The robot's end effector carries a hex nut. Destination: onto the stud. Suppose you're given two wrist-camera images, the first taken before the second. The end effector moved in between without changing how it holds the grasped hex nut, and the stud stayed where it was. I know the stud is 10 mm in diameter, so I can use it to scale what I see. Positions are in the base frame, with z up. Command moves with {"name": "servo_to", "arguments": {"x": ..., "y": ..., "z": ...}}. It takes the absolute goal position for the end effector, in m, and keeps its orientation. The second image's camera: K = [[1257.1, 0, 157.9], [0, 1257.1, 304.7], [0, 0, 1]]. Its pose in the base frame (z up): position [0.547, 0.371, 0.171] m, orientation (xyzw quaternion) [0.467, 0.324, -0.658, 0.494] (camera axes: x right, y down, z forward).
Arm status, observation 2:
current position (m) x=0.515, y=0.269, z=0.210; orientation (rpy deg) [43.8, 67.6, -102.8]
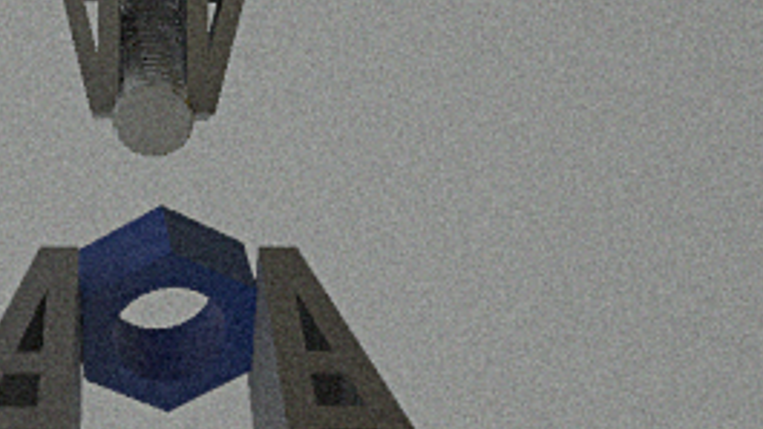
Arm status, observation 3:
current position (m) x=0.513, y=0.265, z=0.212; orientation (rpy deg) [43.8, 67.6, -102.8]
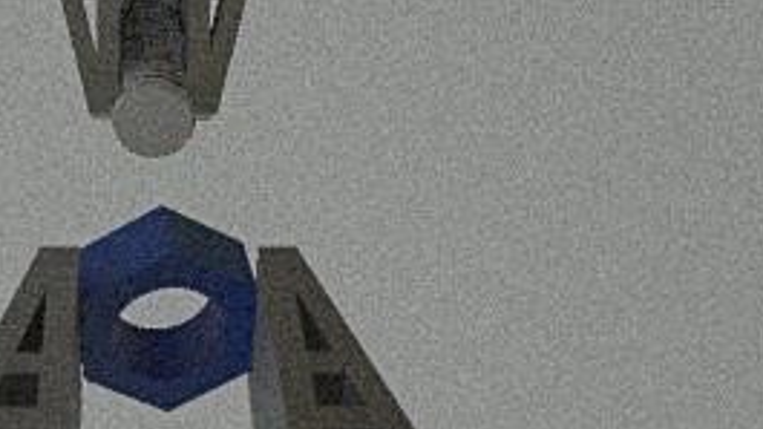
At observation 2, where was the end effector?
x=0.515, y=0.269, z=0.210

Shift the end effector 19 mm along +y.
{"name": "servo_to", "arguments": {"x": 0.513, "y": 0.284, "z": 0.212}}
